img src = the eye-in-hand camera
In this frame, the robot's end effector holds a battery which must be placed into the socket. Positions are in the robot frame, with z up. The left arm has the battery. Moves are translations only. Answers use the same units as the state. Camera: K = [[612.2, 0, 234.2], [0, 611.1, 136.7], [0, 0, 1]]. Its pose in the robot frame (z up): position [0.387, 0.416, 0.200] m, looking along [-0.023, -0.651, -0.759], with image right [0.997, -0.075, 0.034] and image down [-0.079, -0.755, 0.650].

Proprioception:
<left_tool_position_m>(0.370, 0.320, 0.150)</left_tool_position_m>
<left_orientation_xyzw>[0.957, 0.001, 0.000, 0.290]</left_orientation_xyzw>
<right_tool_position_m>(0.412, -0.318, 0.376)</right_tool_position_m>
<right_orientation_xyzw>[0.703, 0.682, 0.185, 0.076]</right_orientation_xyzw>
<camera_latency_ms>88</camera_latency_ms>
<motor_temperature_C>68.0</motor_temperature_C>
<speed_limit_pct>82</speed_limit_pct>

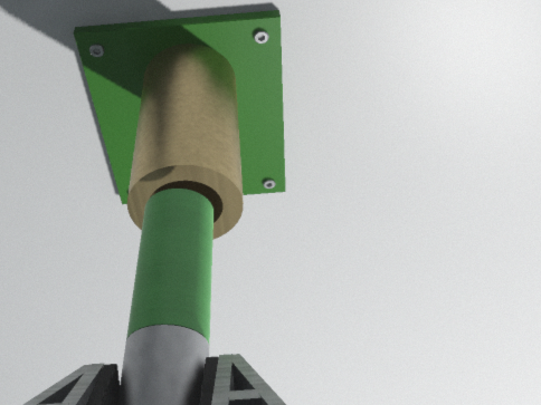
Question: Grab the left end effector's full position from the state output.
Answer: (0.370, 0.320, 0.150)
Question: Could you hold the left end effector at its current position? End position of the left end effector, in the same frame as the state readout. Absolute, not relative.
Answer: (0.370, 0.320, 0.150)
